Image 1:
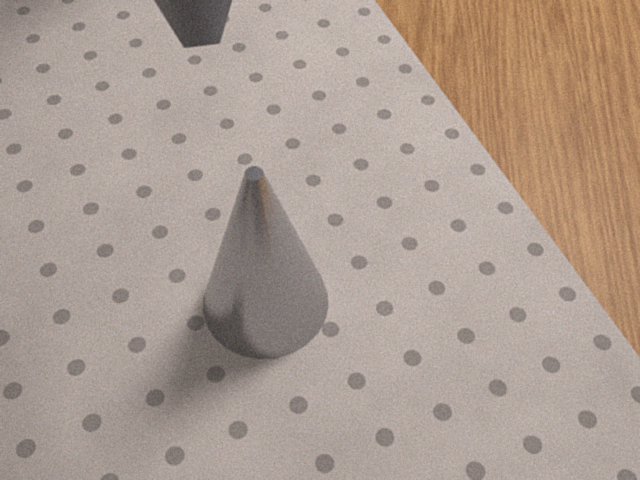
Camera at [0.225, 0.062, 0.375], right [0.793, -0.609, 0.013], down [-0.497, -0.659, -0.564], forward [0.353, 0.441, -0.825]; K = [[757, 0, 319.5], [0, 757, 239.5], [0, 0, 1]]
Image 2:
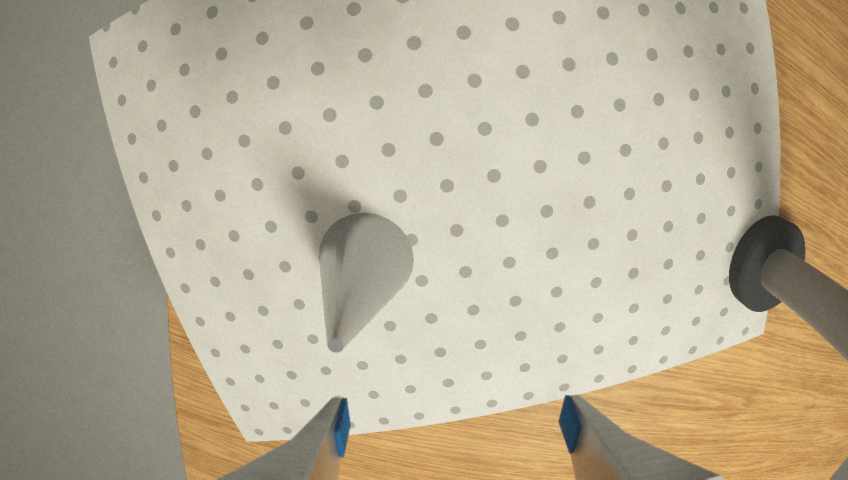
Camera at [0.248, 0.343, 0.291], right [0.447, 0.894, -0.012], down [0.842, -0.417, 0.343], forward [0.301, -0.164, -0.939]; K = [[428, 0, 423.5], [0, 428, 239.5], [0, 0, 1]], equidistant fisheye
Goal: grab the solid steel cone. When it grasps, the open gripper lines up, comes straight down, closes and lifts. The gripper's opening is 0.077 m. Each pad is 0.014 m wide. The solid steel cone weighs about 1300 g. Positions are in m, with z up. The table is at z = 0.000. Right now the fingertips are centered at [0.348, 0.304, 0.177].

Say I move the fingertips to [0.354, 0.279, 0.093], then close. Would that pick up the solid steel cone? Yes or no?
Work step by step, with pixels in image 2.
Open fingertips: [341, 327] and [482, 328]
Their height above the table: 0.093 m
Way in: a finger hits the solid steel cone at [334, 352].
Answer: No

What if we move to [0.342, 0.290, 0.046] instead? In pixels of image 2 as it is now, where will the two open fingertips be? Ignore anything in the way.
[359, 267] and [482, 267]

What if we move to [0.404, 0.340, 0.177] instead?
[499, 470] and [665, 450]

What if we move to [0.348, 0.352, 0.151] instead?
[467, 324] and [648, 318]

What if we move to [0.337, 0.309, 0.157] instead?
[352, 352] and [551, 351]

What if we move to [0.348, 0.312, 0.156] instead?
[375, 369] and [567, 366]

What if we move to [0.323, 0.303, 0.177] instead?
[308, 362] and [537, 364]

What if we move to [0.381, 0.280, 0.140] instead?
[356, 418] and [515, 418]
